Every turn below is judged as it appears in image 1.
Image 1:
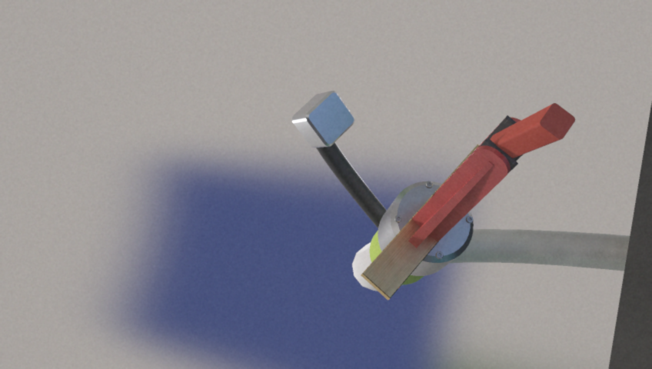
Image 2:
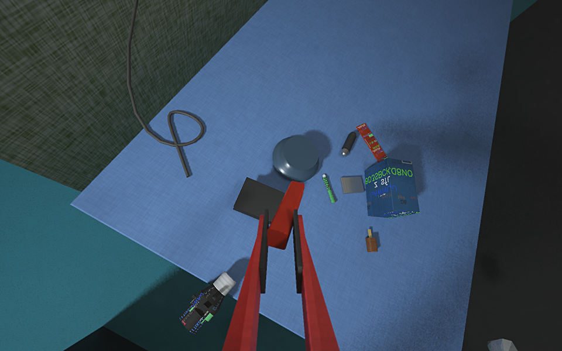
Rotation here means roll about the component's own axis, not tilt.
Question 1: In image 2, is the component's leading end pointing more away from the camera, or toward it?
away
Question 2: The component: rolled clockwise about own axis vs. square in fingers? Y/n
no
